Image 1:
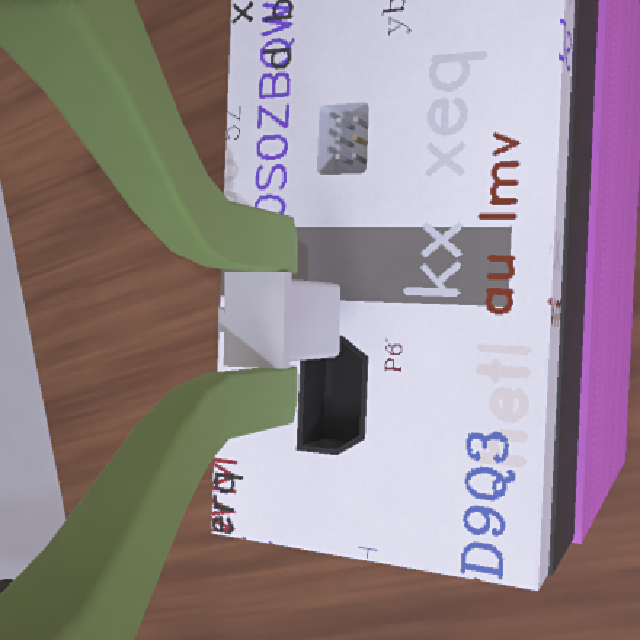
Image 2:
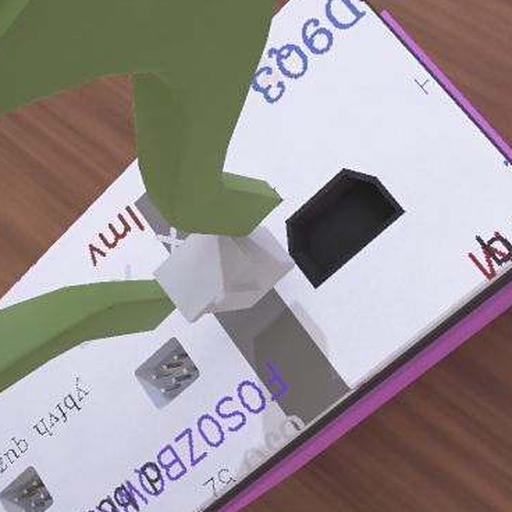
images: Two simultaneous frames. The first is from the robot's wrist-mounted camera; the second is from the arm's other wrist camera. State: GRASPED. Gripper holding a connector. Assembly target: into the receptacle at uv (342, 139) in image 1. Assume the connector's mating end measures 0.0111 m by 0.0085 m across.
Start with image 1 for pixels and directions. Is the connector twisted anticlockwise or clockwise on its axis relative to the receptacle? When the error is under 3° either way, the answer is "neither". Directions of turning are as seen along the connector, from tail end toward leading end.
neither

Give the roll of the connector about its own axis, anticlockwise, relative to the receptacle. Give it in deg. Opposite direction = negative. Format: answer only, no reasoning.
1

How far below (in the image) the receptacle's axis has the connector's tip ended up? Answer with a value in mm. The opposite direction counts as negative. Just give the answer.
28.6

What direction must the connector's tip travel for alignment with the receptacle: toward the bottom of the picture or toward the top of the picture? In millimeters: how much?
Up, 28.6 mm

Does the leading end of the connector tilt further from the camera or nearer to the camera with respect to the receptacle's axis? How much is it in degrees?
0°
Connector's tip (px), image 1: x=315, y=319
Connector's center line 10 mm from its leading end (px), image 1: x=284, y=319
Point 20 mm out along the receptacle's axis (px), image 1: x=284, y=109
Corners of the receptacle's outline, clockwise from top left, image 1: x=319, y=105, x=369, y=102, x=366, y=173, x=316, y=174
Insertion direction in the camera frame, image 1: [0.40, 0.00, 0.92]
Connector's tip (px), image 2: x=256, y=267
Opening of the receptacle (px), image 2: x=166, y=373
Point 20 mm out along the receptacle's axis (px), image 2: x=100, y=391
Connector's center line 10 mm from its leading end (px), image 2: x=228, y=267
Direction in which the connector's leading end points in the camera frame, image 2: [0.40, 0.00, 0.92]
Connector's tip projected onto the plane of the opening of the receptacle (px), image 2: x=279, y=266
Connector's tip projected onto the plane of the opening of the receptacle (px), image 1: x=340, y=319

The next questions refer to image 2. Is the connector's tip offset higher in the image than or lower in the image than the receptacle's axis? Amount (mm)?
Higher, 15.2 mm

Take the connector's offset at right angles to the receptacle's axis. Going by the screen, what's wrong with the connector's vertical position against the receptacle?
It's high
